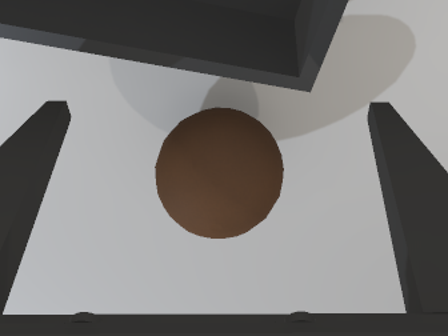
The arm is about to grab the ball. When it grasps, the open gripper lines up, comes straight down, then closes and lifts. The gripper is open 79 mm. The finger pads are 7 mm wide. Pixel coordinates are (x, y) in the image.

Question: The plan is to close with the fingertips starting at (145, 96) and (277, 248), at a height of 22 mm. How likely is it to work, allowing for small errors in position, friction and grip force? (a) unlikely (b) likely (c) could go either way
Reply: b
